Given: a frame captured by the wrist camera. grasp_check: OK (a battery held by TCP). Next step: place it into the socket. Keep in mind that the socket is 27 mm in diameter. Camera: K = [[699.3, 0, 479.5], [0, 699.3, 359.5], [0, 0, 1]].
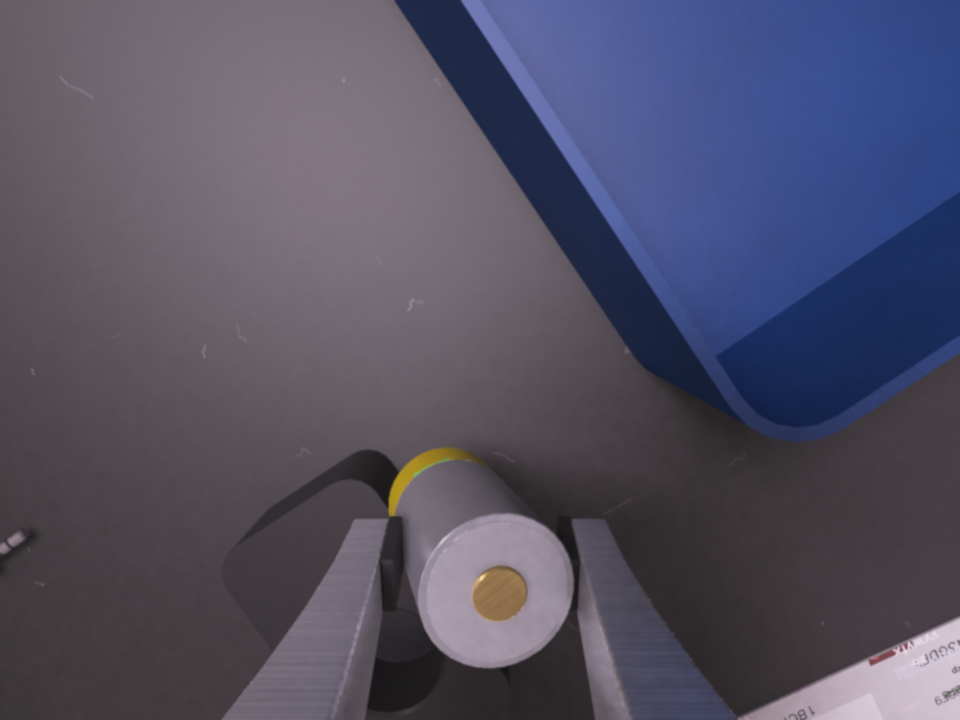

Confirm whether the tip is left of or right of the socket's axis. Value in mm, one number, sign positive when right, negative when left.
+6.2
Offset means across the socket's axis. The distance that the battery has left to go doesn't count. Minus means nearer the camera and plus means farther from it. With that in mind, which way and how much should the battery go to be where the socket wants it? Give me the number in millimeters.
+42.8 mm
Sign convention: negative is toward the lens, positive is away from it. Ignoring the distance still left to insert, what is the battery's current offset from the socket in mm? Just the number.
-42.8
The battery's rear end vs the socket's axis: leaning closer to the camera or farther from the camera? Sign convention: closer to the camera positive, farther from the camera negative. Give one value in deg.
+4
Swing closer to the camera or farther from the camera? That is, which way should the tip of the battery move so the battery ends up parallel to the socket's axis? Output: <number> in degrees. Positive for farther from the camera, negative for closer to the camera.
-4
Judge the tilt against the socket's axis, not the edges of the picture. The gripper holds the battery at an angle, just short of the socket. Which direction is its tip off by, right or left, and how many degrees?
Left, 12 degrees
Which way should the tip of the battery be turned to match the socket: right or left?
Right
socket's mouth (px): (386, 662)
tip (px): (444, 502)
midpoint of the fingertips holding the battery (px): (480, 539)
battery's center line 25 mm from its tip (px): (467, 539)
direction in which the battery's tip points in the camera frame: [-0.22, -0.09, 0.97]
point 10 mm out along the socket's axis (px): (380, 686)
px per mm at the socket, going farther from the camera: 3.9
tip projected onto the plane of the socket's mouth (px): (445, 498)
